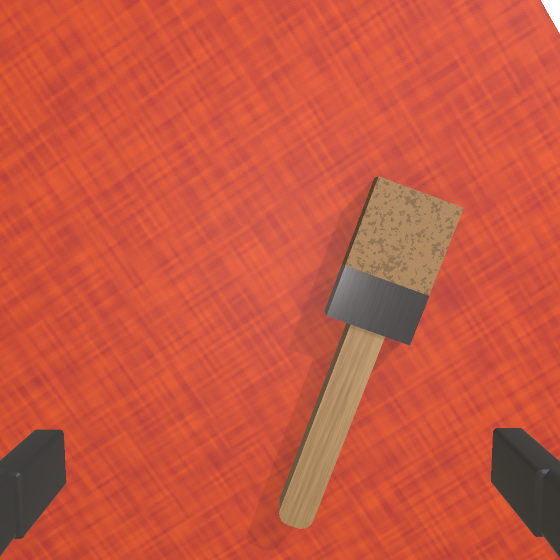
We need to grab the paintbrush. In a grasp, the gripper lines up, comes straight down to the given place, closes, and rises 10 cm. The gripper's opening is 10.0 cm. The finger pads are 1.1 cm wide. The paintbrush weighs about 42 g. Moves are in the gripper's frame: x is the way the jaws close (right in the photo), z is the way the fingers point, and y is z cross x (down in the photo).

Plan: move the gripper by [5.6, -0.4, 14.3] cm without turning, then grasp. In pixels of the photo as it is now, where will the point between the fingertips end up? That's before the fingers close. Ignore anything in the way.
[392, 323]

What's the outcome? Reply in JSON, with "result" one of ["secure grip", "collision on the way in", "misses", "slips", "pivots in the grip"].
{"result": "secure grip"}
